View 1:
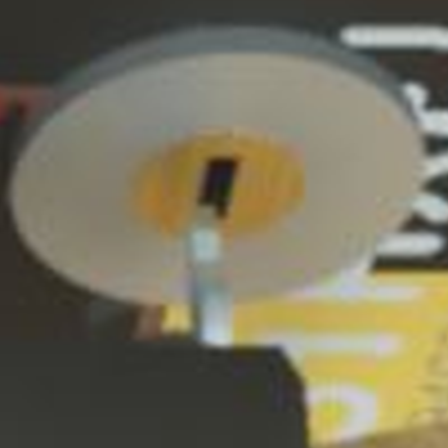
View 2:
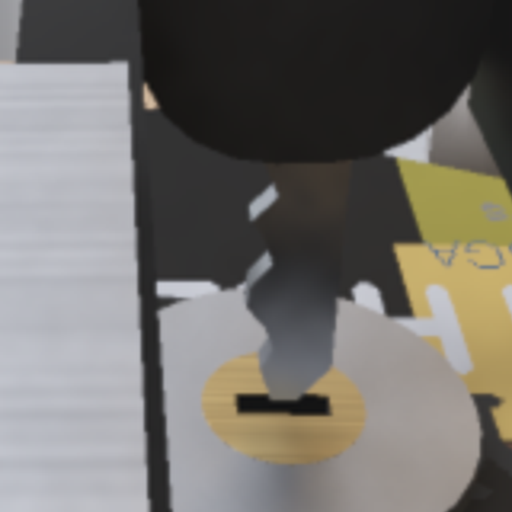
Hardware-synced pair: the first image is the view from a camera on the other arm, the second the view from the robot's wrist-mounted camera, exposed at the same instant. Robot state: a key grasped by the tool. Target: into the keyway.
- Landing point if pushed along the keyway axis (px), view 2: [280, 418]
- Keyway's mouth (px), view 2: [282, 404]
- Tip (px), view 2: [282, 391]
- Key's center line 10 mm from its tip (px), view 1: [211, 327]
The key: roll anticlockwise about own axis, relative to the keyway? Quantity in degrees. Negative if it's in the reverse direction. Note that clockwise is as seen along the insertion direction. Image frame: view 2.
2.0
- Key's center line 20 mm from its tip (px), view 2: [298, 169]
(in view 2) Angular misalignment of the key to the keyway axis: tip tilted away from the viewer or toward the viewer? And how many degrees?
0.0°
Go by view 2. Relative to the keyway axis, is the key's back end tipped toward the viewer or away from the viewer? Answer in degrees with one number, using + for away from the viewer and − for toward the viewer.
0.0
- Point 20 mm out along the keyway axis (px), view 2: [298, 190]
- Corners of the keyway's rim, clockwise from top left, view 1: [207, 155], [241, 156], [225, 219], [193, 218]
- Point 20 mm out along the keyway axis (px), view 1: [242, 416]
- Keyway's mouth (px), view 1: [216, 187]
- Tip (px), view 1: [199, 214]
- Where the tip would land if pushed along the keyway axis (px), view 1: [196, 184]
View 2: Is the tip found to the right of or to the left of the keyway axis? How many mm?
0.1 mm left
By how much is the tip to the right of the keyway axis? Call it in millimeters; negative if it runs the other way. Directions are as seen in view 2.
-0.1
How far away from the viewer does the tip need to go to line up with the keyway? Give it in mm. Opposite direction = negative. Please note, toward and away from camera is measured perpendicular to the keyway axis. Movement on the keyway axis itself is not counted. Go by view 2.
1.6
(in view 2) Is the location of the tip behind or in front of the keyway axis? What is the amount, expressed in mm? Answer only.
1.6 mm in front
